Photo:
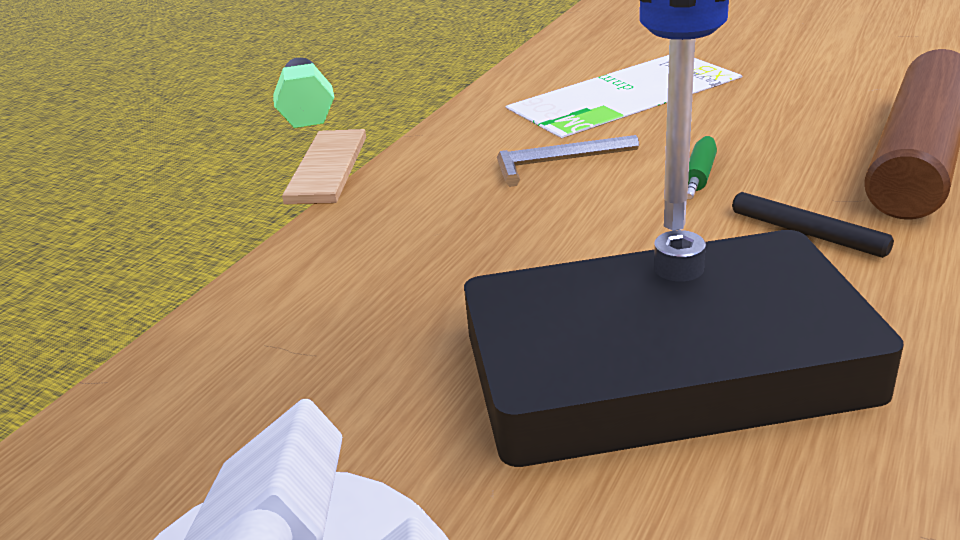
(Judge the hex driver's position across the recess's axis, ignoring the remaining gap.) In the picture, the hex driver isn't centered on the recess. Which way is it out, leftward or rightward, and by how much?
Leftward, 1.9 mm

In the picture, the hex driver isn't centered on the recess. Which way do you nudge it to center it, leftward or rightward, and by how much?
Rightward, 1.9 mm

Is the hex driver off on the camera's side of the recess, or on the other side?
the other side
